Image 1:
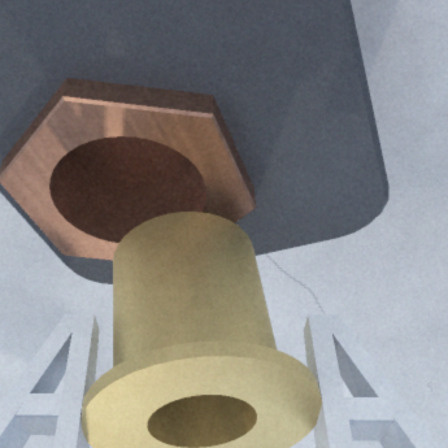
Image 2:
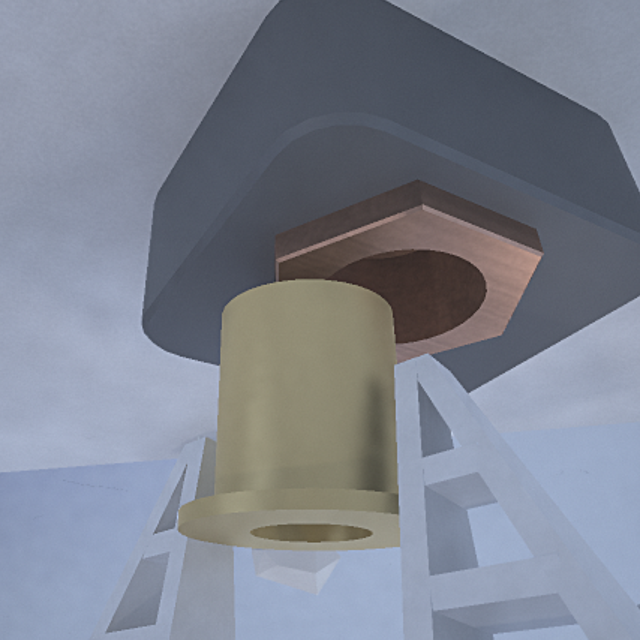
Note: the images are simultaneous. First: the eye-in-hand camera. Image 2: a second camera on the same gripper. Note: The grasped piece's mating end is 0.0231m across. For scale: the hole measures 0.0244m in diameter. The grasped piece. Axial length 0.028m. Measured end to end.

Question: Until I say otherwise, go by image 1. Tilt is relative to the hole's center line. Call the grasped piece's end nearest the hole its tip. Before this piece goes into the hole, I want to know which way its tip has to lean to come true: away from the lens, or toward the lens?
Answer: Toward the lens

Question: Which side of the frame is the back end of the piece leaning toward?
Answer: Right

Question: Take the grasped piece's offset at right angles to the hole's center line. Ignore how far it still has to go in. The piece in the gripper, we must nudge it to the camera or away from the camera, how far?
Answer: To the camera, 10 mm.

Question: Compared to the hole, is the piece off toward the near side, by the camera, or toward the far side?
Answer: Toward the far side, 10 mm.

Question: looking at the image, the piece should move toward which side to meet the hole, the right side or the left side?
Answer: the left side

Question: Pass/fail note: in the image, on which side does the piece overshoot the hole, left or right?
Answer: Right

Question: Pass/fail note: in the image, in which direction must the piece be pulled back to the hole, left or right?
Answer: Left
